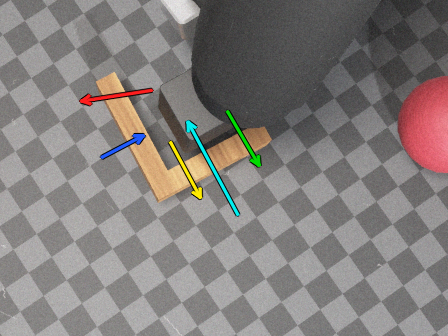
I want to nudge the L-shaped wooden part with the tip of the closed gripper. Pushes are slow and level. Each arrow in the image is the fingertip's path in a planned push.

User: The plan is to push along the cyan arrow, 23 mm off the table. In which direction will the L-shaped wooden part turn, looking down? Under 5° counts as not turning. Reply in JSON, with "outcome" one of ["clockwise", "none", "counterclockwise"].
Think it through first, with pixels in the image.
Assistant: The push goes from (237, 214) to (188, 122).
In the image, it goes mostly up.
The center of mass is at (172, 146).
The push's line passes right of the center of mass.
Pushing up, right of the center of mass, turns it counterclockwise.
Answer: {"outcome": "counterclockwise"}
